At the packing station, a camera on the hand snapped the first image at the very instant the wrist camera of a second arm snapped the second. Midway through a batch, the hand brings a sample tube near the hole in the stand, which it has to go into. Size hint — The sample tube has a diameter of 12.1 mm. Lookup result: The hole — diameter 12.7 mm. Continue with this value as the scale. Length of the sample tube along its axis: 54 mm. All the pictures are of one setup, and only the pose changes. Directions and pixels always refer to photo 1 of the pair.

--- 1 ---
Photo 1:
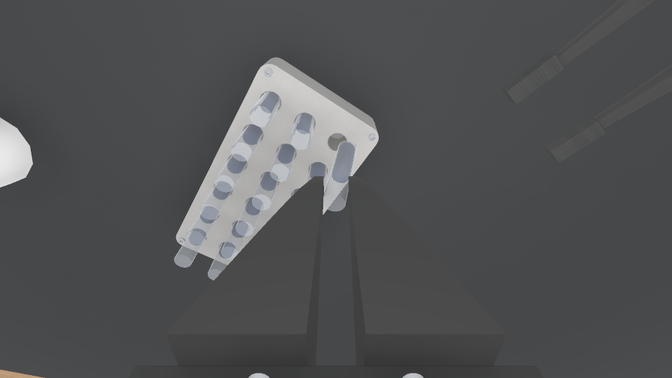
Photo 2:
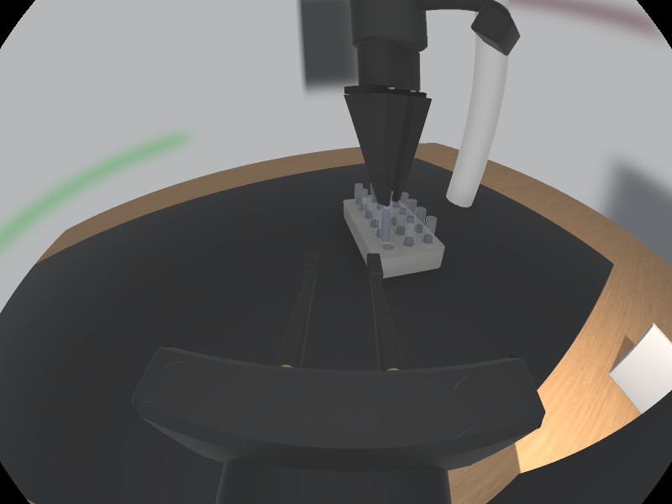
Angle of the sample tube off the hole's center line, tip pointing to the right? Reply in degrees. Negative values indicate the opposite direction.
10
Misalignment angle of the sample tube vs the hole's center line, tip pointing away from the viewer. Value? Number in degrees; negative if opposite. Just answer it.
-9
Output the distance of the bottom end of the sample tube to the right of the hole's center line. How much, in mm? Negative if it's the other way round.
6.6
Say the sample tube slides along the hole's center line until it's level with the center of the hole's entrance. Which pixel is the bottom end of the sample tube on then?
(347, 142)

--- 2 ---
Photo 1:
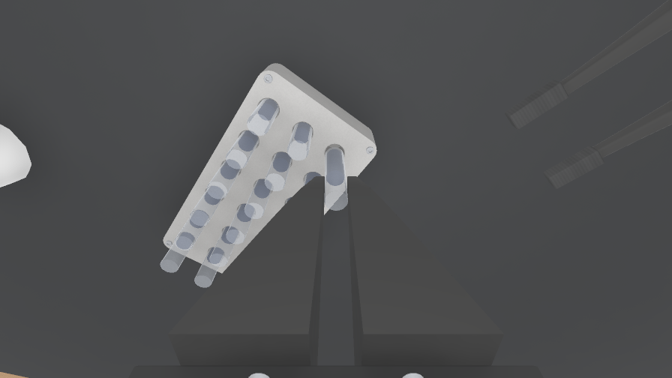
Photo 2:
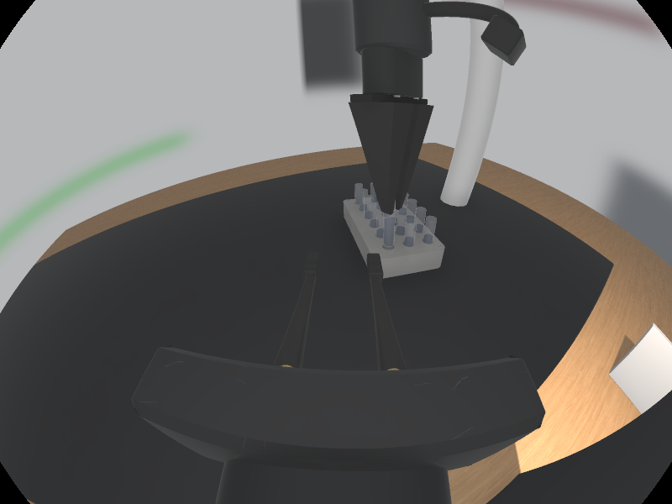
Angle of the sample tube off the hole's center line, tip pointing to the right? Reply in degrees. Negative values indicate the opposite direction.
-1
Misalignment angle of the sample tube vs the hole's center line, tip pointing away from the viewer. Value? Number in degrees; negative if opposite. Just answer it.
-2
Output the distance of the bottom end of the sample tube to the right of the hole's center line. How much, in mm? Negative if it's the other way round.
-0.1
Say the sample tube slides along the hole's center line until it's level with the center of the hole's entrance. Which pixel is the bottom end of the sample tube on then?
(334, 153)

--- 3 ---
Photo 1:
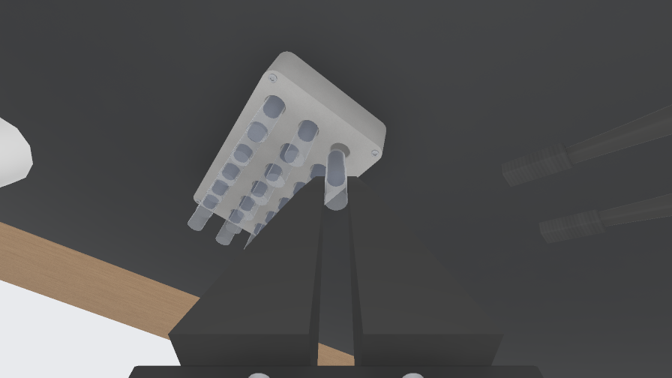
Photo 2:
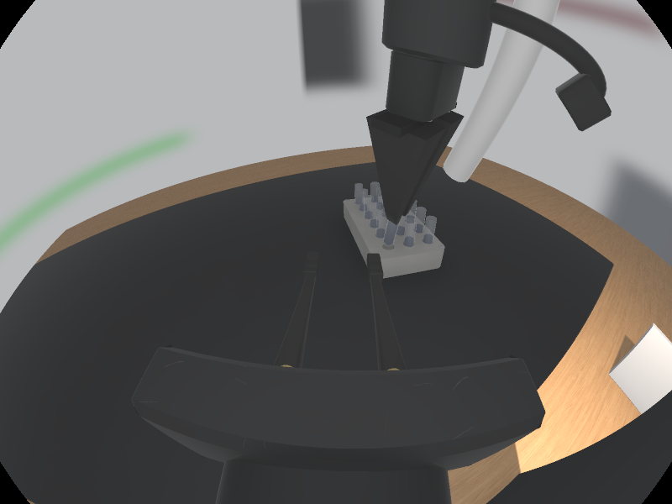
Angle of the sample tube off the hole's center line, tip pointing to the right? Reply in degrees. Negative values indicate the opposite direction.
-8
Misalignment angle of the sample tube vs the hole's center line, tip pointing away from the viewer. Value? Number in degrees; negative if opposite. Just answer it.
18
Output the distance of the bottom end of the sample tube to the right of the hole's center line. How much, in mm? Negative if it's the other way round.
-1.3
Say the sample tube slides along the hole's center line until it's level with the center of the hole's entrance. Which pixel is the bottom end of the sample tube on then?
(337, 153)

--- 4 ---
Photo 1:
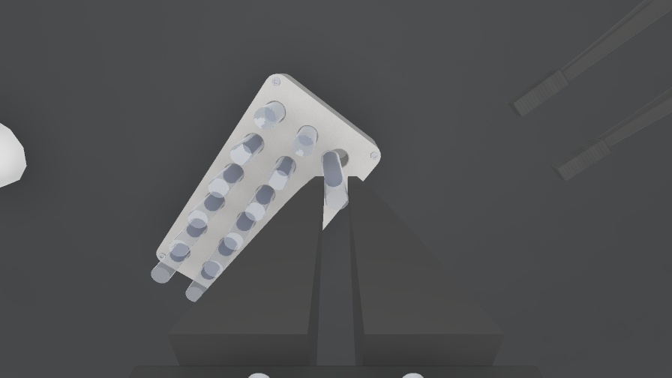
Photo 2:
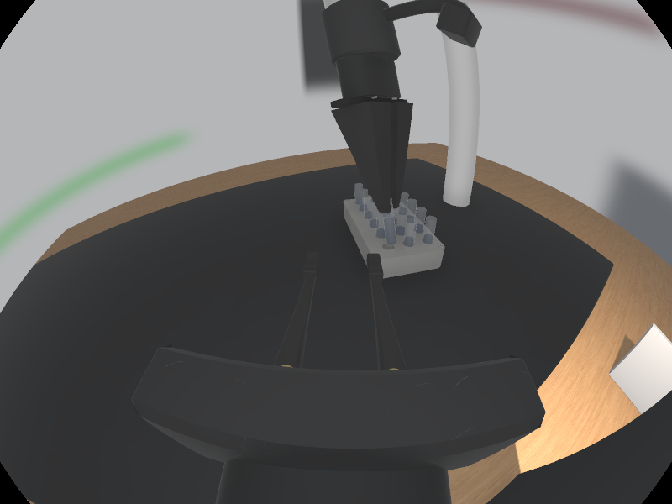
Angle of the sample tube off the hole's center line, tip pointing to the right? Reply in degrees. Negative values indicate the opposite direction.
-5
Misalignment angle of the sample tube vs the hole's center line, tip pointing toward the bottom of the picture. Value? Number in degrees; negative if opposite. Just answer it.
-9
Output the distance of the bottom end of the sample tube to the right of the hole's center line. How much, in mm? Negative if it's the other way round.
-5.7
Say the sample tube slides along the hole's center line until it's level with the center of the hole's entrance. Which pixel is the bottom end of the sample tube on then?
(330, 157)

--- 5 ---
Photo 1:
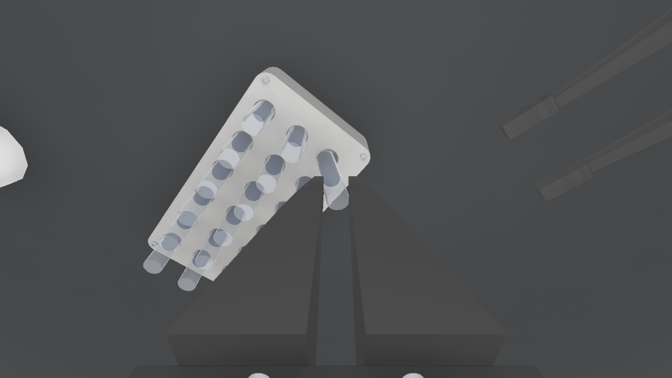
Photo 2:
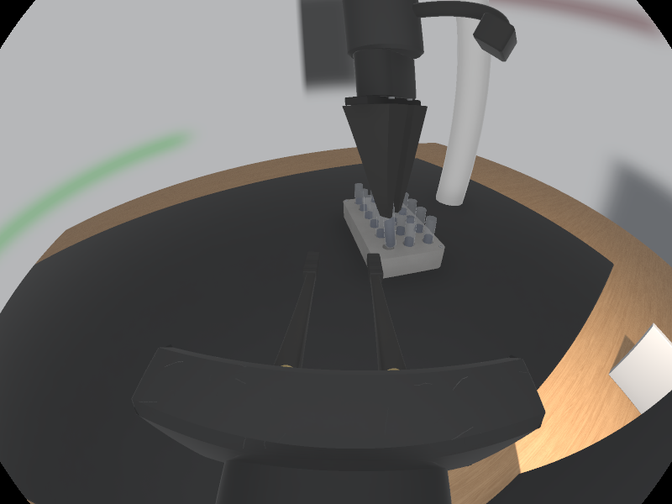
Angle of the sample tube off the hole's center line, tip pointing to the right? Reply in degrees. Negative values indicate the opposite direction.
-9
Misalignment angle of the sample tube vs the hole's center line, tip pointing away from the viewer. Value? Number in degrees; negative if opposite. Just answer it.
-2
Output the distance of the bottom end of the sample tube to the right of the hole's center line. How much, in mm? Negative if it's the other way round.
-2.5
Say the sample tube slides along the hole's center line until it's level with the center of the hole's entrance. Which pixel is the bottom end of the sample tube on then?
(324, 156)
